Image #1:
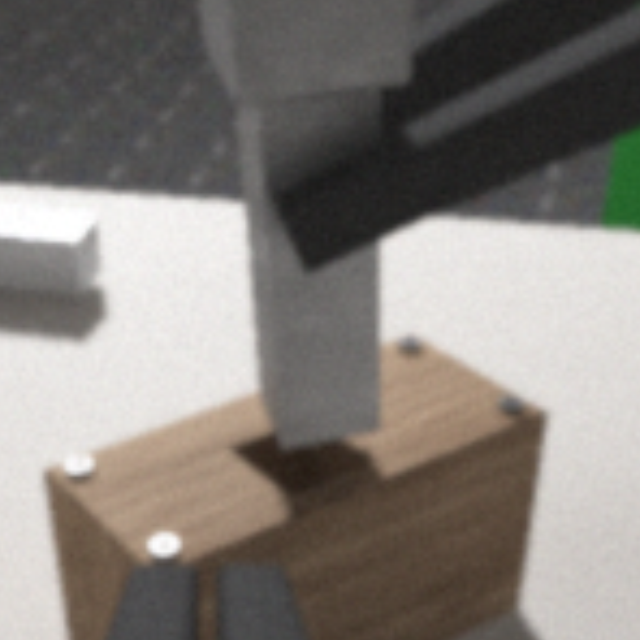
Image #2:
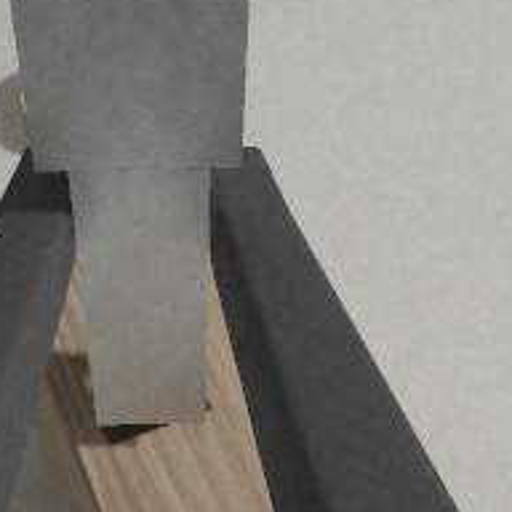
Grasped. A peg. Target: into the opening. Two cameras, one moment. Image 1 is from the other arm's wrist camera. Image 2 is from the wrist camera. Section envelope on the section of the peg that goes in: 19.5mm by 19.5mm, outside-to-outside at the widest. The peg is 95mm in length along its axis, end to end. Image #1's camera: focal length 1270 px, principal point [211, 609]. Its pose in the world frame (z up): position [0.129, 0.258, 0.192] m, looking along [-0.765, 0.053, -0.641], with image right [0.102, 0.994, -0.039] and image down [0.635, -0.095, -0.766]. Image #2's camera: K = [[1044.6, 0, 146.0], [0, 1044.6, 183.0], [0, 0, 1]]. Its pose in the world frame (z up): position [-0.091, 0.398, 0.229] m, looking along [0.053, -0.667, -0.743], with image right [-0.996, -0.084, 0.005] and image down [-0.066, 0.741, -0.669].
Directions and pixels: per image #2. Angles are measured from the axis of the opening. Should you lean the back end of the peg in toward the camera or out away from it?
toward
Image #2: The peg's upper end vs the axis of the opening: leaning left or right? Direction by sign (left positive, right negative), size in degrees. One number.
2
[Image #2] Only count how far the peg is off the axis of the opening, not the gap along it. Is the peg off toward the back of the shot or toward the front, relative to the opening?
Toward the front
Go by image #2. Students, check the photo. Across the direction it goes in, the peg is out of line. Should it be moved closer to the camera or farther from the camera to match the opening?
Farther
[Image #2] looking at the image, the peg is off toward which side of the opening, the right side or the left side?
the right side
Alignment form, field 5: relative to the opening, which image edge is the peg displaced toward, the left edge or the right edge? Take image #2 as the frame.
Right edge
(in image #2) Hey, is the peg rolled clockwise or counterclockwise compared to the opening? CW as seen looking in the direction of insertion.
clockwise
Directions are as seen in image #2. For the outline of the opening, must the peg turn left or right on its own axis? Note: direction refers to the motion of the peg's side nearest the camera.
right
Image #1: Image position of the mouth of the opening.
[301, 454]
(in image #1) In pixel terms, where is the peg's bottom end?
[318, 412]
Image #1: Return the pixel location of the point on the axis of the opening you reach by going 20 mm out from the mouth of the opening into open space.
[301, 365]
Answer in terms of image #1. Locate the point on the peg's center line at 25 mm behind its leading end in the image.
[313, 298]
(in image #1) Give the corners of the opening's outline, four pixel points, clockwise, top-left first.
[231, 448], [311, 417], [372, 460], [289, 494]
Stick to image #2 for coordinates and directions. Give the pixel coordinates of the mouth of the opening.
[140, 383]
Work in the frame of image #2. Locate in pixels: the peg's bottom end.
[151, 378]
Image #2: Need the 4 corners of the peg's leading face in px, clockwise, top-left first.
[100, 337], [201, 335], [205, 423], [96, 424]
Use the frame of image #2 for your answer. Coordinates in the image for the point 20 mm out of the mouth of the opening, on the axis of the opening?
[140, 324]
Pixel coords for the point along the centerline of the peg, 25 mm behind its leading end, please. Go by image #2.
[147, 293]
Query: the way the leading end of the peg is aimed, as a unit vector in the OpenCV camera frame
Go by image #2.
[0.03, 0.71, 0.70]
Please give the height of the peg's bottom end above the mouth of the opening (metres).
0.0079 m
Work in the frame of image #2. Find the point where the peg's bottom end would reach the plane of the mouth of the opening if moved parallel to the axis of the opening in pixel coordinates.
[150, 400]
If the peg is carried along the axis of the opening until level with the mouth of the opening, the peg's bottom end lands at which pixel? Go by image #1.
[317, 446]
